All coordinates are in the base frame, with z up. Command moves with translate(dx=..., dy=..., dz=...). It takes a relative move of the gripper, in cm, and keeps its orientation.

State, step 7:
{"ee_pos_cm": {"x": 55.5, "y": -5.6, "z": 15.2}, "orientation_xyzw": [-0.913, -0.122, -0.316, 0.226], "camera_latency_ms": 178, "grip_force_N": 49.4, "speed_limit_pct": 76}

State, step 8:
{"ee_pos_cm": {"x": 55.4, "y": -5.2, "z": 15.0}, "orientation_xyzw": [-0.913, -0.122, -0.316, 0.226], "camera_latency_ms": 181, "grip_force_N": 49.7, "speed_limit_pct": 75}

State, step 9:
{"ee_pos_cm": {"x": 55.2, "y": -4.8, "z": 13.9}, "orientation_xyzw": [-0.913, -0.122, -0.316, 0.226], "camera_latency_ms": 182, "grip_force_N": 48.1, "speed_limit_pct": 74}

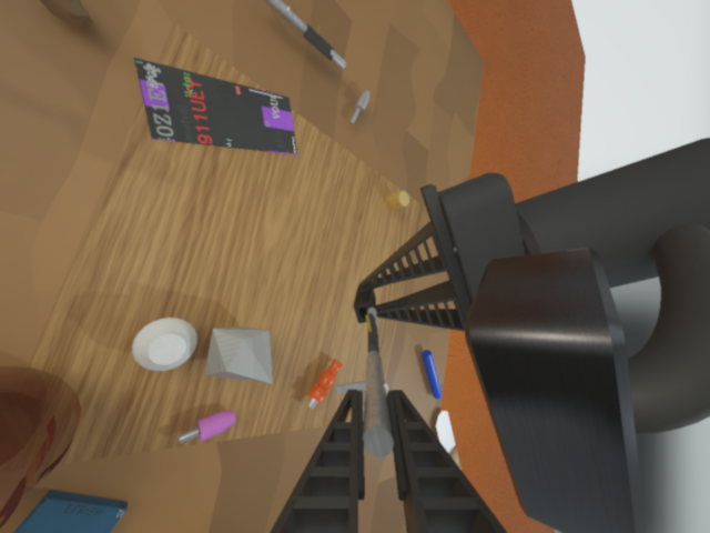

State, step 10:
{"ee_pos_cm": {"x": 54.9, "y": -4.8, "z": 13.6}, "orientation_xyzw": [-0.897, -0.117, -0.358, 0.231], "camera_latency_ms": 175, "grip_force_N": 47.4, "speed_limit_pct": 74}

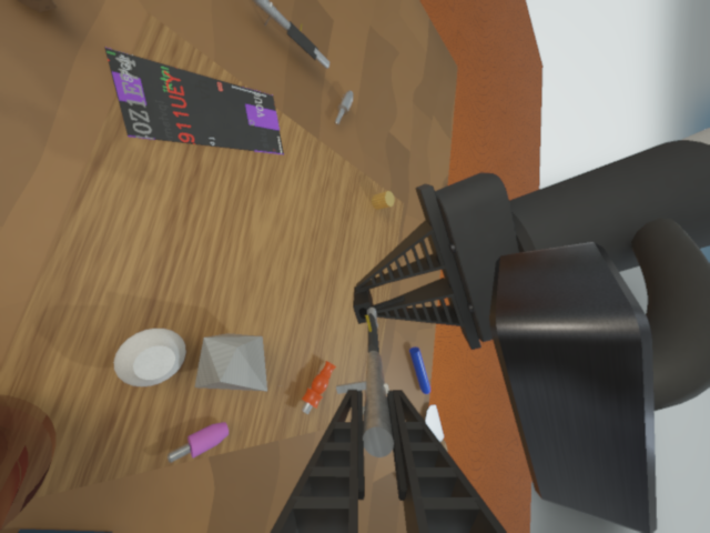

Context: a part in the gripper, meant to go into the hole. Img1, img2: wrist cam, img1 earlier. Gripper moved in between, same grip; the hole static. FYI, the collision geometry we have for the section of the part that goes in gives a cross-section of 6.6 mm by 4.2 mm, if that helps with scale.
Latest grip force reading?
47.4 N

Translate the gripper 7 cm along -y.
translate(dx=0.0, dy=-7.0, dz=0.0)
